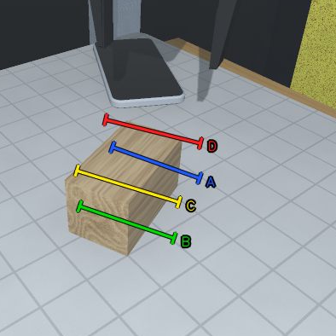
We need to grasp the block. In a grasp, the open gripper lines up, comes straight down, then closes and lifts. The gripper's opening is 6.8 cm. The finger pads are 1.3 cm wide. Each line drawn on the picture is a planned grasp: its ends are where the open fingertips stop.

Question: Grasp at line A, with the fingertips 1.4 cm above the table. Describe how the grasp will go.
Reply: It's held firmly, and lifts cleanly.
